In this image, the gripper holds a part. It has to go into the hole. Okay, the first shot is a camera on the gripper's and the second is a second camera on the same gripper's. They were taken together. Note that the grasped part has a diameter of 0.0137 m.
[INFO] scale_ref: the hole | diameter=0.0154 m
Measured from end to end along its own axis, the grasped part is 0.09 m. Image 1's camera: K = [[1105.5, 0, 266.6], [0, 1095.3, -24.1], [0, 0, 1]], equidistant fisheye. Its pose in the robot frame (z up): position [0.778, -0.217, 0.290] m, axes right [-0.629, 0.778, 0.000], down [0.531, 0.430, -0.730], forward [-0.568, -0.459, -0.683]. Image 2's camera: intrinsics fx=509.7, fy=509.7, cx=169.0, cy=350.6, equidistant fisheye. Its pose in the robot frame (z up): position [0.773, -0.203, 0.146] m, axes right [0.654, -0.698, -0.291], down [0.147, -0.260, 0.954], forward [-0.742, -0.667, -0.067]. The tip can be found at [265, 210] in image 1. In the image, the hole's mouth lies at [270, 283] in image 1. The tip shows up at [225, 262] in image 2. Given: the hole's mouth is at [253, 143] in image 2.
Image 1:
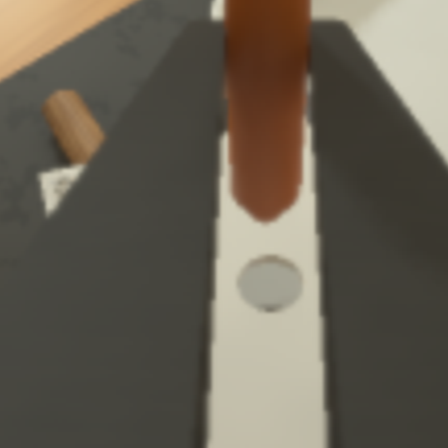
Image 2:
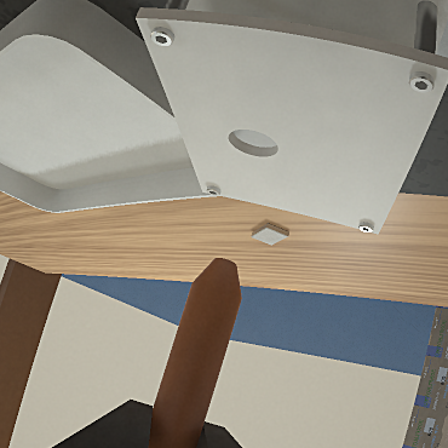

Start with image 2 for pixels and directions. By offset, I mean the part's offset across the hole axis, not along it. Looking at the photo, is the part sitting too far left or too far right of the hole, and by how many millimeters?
Too far right, 1.8 mm
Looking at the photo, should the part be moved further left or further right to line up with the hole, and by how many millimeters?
Further left, 1.8 mm
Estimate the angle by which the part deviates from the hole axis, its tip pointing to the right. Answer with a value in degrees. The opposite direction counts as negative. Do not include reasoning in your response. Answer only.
0
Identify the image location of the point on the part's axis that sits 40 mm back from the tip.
[180, 408]
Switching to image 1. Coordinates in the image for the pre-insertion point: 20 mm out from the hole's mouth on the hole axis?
[270, 236]
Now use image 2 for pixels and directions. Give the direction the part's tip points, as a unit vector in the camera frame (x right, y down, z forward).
[0.30, -0.95, 0.07]
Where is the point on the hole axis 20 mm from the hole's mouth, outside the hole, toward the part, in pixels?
[236, 201]
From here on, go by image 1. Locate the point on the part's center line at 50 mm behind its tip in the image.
[267, 36]
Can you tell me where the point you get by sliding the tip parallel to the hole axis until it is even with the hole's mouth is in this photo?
[265, 310]
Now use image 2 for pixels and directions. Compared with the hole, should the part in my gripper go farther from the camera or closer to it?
It should go farther from the camera.
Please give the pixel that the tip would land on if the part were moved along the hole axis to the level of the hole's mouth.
[262, 134]
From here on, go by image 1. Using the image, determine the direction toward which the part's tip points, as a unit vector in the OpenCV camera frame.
[-0.01, 0.73, 0.68]
